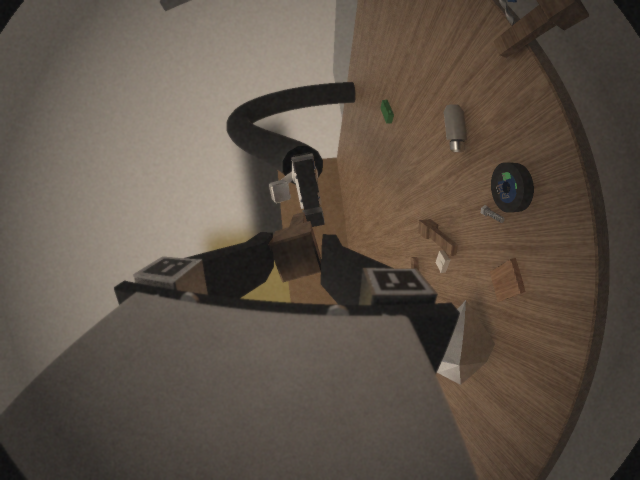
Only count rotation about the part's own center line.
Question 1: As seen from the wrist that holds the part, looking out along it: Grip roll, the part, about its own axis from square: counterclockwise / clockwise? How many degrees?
17° counterclockwise

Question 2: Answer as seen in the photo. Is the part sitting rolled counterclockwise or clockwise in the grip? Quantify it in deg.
17° counterclockwise
